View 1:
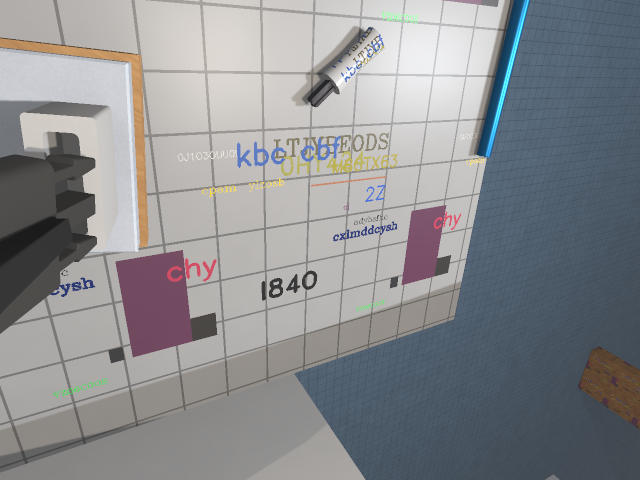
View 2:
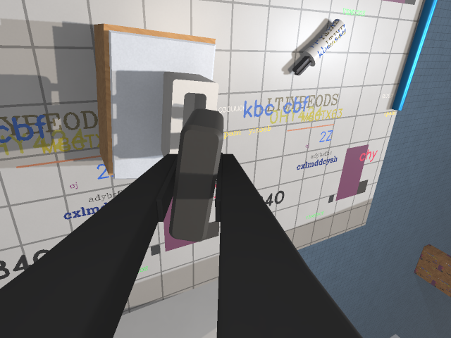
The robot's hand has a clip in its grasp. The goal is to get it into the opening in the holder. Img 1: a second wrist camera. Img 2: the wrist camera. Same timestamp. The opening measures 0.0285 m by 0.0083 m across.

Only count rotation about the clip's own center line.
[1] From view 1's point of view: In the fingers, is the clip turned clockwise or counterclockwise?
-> clockwise
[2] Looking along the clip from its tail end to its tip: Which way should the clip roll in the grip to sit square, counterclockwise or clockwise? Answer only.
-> counterclockwise
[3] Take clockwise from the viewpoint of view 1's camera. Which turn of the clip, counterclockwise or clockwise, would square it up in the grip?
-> counterclockwise
